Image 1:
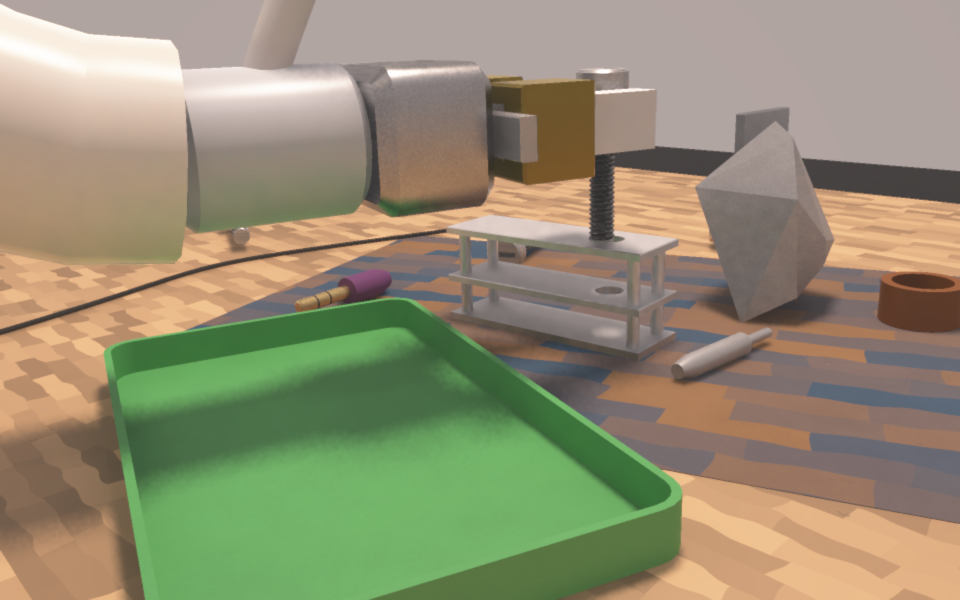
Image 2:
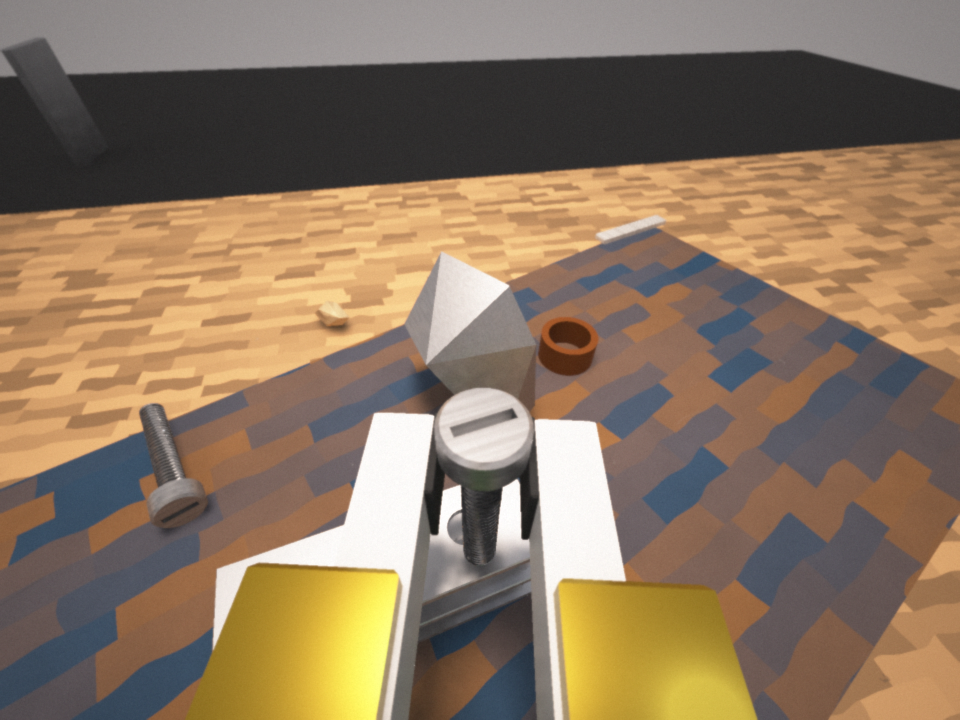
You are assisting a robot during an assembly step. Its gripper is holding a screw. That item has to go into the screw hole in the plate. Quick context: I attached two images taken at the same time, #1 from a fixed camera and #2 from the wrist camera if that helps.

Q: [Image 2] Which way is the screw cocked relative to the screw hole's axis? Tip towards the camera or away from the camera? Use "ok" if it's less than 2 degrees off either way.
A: ok

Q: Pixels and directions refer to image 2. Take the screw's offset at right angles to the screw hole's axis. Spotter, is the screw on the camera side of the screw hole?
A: Yes

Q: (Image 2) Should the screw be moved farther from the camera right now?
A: Yes

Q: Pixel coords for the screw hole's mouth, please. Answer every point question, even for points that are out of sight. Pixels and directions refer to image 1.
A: [609, 238]

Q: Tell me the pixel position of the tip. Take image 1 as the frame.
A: [601, 240]

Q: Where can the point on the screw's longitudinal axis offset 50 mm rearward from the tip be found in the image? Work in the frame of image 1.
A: [602, 106]

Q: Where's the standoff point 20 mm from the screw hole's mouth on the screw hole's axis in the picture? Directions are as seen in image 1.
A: [610, 188]

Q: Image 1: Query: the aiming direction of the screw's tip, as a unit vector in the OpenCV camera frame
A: [0.04, 0.96, 0.29]

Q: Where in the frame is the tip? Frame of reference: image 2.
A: [479, 549]

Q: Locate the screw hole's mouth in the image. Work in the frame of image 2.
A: [465, 526]

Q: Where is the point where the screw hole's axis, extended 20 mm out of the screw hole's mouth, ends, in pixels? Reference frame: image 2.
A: [464, 496]

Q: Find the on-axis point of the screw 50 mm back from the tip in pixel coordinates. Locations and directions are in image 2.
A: [482, 459]

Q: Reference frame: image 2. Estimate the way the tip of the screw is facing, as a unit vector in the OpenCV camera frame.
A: [-0.01, 0.70, 0.71]

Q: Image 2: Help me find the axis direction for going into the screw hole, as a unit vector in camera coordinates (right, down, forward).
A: [-0.01, 0.70, 0.71]

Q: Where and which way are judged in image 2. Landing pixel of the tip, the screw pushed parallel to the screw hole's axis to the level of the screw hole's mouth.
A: [479, 551]

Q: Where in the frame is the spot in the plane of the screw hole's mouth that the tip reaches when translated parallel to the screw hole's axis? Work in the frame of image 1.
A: [601, 243]

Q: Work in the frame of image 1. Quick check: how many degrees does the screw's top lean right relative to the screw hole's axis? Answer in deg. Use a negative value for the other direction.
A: 0
